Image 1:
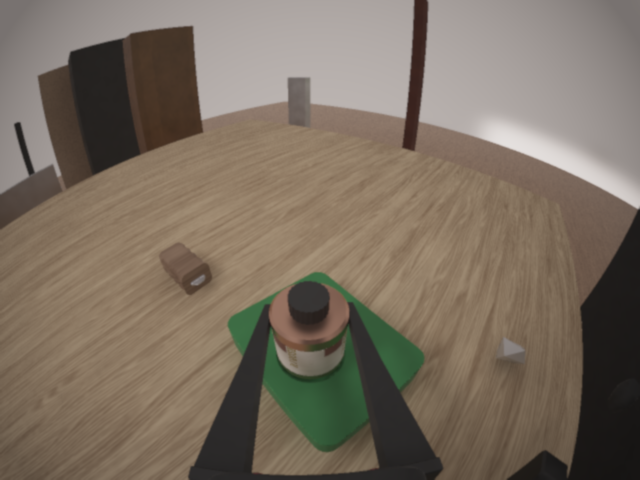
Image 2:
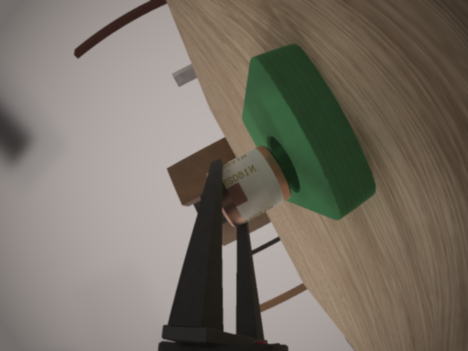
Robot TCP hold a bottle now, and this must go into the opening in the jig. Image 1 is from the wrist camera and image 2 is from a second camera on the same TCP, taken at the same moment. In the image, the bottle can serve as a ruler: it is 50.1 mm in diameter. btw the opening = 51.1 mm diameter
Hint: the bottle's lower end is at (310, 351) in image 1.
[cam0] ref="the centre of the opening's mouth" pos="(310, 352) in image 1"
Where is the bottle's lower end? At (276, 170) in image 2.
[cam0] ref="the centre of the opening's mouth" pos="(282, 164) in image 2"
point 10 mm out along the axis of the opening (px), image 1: (310, 345)
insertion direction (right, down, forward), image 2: [0.89, -0.46, 0.01]
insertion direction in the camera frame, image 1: [-0.01, 0.80, 0.59]
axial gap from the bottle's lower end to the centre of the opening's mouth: 8.1 mm

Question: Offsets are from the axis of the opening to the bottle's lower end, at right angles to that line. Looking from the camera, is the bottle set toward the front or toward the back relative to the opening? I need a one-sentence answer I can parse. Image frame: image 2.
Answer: It is set toward the front.

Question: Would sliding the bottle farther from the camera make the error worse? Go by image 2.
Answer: No
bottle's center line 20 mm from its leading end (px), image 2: (255, 182)
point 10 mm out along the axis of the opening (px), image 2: (272, 169)
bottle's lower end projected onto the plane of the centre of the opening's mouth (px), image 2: (284, 166)

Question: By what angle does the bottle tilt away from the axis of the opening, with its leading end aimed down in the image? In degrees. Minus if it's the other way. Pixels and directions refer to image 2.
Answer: 0
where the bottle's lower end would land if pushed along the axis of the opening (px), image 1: (310, 356)

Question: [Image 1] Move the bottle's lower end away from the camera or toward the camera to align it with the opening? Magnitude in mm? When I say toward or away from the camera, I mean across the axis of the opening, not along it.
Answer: 3.8 mm away

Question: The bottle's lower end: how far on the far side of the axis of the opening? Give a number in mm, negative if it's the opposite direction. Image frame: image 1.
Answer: -3.8
